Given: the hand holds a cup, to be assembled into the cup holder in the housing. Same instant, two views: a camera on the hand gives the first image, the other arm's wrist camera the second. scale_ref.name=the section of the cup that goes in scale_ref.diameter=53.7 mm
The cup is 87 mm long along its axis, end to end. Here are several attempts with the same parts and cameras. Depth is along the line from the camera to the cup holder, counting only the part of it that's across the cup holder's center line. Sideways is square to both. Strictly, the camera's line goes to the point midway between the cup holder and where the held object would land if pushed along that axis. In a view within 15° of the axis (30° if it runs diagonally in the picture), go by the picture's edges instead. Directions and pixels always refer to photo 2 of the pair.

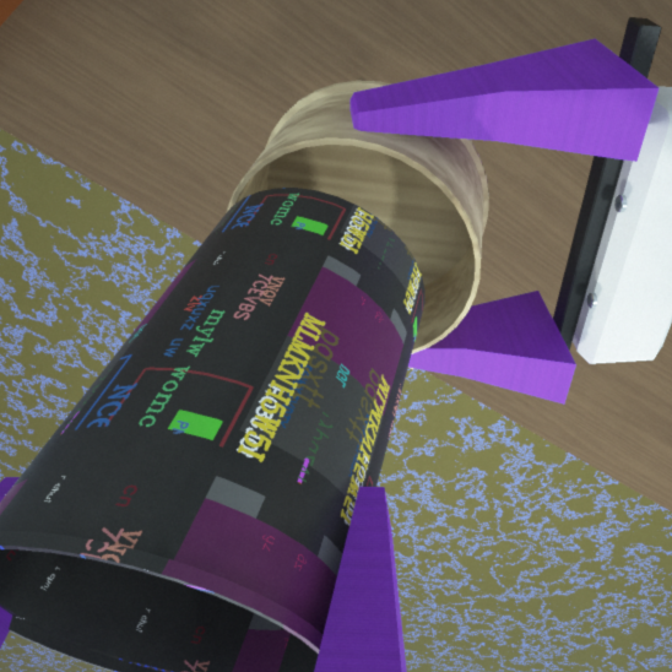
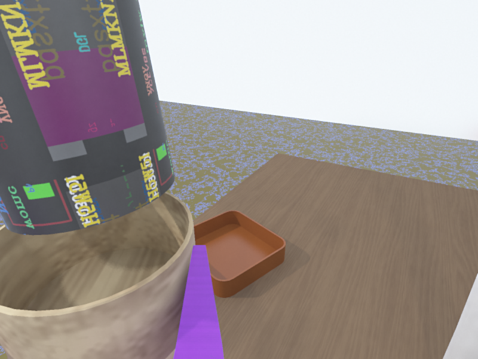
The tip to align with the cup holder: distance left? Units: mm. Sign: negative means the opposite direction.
4.4
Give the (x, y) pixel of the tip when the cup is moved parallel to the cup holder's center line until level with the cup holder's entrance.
(104, 221)
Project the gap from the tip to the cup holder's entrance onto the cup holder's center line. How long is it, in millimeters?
12.2 mm

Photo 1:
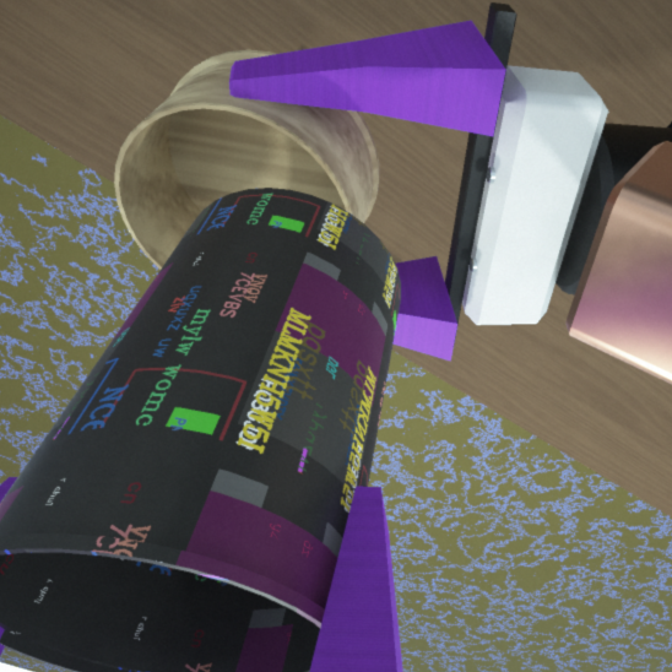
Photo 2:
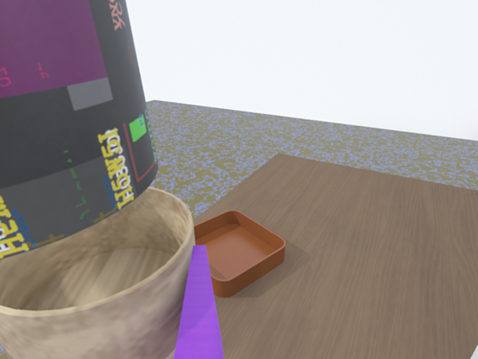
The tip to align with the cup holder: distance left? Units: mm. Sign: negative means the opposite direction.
-9.3
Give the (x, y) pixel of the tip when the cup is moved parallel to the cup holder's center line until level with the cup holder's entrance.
(73, 286)
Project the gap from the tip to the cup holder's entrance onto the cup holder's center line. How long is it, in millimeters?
31.2 mm

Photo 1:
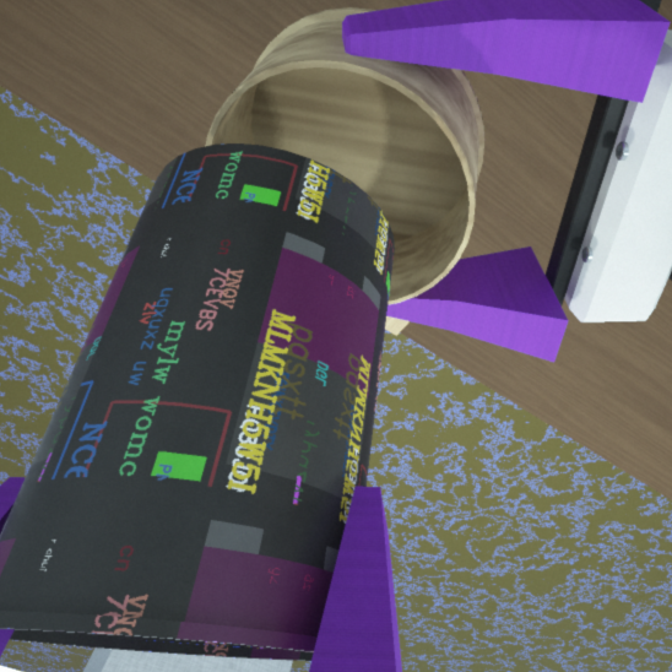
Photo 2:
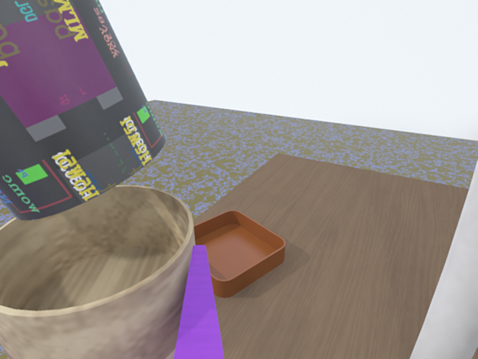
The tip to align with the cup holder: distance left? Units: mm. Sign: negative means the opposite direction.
5.4
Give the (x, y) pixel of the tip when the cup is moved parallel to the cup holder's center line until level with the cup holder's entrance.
(105, 214)
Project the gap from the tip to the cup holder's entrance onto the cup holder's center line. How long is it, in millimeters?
18.5 mm
